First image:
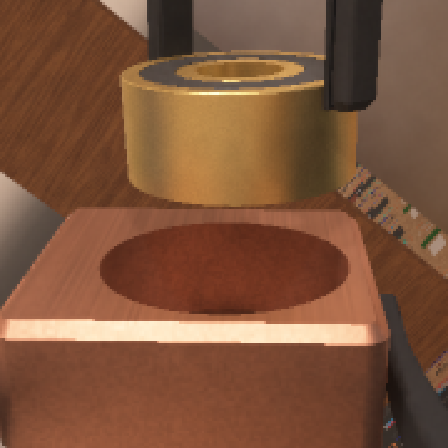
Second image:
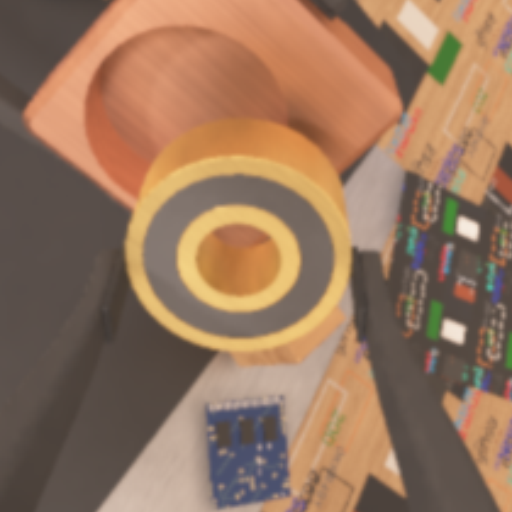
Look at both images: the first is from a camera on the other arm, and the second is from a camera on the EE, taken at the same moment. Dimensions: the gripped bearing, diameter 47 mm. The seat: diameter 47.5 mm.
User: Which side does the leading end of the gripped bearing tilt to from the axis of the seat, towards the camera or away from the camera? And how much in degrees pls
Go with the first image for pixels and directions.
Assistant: 1° away

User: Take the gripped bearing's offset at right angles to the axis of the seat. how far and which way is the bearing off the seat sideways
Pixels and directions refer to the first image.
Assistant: 3.5 mm right

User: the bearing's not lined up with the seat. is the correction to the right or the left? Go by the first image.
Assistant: to the left

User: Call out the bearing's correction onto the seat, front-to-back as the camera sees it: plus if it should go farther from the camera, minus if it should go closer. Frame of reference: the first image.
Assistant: -21.0 mm

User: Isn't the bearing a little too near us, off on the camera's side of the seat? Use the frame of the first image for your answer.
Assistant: No

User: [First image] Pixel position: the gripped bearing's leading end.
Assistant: (242, 169)

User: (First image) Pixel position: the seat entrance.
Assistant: (225, 262)

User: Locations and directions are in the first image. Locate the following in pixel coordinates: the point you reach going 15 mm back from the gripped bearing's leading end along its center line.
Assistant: (240, 97)

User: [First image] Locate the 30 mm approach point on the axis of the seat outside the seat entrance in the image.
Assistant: (223, 104)

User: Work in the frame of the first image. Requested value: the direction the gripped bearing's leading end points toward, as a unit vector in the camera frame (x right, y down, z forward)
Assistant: [0.02, 0.92, 0.40]

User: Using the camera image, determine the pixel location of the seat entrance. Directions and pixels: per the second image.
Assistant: (186, 125)

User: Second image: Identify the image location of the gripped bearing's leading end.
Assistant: (242, 214)

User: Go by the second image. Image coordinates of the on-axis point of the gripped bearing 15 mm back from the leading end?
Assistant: (239, 247)

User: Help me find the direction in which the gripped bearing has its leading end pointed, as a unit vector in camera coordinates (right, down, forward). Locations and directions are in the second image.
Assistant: [0.02, -0.47, 0.88]

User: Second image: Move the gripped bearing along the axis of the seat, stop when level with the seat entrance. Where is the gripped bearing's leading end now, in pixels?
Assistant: (245, 188)

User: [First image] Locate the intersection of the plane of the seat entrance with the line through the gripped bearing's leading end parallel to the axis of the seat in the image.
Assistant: (242, 226)

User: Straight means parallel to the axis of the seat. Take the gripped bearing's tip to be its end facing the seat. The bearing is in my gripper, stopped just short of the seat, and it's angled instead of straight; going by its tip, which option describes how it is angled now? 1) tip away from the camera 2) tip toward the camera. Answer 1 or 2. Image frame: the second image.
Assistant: 1

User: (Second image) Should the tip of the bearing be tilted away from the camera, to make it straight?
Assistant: No
